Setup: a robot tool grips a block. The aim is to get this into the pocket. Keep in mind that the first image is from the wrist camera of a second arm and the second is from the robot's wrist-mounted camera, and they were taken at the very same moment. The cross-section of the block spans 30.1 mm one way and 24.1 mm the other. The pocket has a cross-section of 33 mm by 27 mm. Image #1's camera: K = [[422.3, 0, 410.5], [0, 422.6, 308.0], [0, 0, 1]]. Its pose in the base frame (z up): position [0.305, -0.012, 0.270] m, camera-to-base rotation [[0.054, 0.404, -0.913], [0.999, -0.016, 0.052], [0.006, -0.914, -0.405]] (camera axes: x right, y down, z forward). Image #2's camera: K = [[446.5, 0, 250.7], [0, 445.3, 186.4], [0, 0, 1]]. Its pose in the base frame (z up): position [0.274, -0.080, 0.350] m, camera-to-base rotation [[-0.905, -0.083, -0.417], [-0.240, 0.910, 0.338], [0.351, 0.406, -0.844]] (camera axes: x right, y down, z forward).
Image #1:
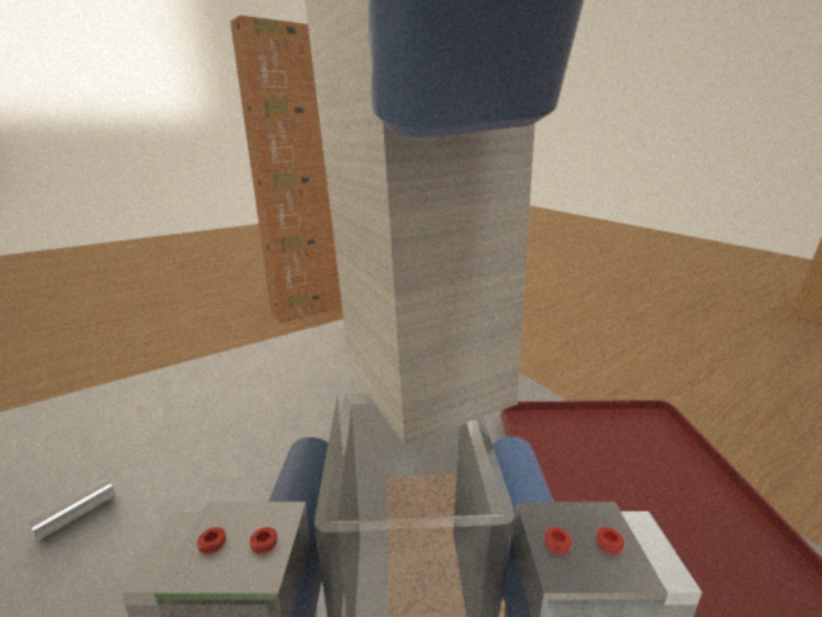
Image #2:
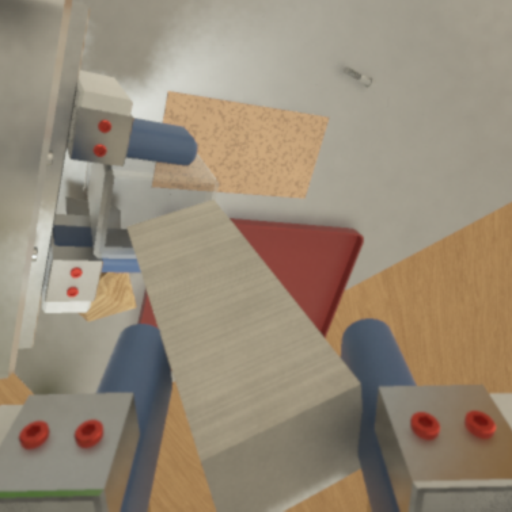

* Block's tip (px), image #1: (425, 383)
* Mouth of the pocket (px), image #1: (410, 443)
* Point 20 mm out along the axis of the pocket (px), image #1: (410, 360)
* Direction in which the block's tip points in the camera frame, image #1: [0.05, 0.92, 0.39]
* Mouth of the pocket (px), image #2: (157, 218)
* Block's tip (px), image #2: (179, 242)
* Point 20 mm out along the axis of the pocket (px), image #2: (168, 247)
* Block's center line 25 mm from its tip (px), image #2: (199, 281)
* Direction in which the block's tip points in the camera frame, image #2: [-0.37, -0.36, 0.85]
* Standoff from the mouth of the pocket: 10.5 mm
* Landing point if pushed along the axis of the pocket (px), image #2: (173, 228)
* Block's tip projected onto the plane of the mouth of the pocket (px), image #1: (425, 423)

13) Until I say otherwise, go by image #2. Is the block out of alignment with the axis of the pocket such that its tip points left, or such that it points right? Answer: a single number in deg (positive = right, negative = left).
-2

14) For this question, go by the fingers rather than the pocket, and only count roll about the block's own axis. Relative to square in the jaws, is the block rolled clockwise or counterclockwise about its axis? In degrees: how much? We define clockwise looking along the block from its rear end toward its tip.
8° counterclockwise

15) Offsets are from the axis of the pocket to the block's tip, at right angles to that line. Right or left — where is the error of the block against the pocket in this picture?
Right

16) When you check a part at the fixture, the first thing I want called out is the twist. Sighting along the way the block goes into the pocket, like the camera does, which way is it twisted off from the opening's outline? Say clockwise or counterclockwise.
counterclockwise

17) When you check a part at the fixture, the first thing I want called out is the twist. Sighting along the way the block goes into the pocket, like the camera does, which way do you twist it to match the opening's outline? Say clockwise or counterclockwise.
clockwise

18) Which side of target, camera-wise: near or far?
Far.

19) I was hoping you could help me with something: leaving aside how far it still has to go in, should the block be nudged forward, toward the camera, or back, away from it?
forward

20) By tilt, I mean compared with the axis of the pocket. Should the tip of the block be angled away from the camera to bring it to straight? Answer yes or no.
no

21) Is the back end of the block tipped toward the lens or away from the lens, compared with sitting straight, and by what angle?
Toward the lens, 2°

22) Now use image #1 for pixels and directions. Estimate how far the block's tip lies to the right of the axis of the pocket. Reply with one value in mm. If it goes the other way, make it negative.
3.1
